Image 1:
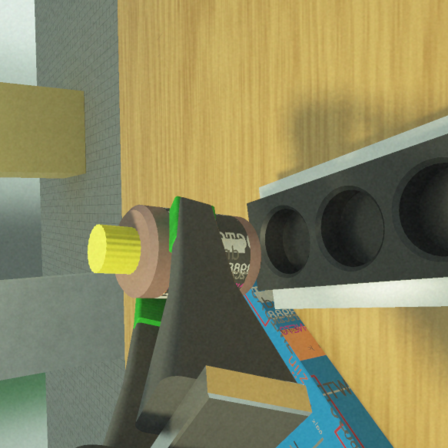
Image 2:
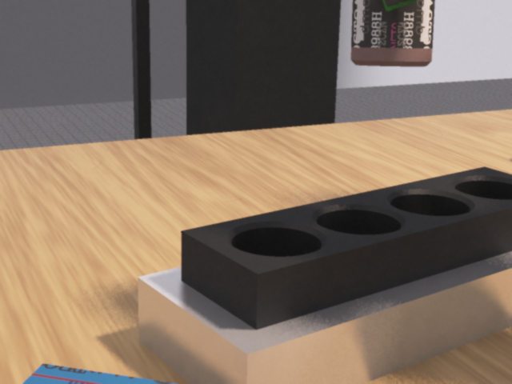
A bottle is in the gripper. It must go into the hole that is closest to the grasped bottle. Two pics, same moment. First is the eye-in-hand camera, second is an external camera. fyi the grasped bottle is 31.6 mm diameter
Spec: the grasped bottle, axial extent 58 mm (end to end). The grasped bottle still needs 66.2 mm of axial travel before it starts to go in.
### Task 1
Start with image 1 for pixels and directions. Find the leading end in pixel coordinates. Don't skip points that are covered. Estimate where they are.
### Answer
(237, 257)
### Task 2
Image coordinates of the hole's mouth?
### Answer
(346, 228)
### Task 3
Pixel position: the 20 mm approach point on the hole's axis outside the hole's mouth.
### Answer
(315, 230)
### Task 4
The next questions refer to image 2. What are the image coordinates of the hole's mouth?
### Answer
(358, 218)
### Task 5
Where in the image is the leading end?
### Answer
(390, 65)
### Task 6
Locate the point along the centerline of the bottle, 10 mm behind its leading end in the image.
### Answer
(391, 39)
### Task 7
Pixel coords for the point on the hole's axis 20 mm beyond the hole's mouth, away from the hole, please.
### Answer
(361, 173)
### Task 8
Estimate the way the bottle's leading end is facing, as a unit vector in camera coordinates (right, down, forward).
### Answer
[-0.02, 0.98, 0.18]
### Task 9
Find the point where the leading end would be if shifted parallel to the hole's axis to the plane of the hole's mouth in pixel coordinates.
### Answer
(379, 223)
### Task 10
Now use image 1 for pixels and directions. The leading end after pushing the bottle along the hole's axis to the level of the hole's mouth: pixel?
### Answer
(355, 247)
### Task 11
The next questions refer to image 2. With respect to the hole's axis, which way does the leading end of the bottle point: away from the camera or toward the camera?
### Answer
toward
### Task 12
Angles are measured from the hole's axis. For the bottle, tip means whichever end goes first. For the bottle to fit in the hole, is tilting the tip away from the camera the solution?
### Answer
Yes
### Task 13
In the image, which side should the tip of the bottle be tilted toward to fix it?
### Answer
Left
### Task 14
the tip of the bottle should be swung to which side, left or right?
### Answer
left
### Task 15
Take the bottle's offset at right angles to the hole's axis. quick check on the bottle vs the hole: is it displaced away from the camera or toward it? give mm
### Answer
toward the camera, 4.6 mm
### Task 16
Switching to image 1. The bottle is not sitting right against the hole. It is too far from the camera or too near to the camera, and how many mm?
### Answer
Too near to the camera, by 3.9 mm.
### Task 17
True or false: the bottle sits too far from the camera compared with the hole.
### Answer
False
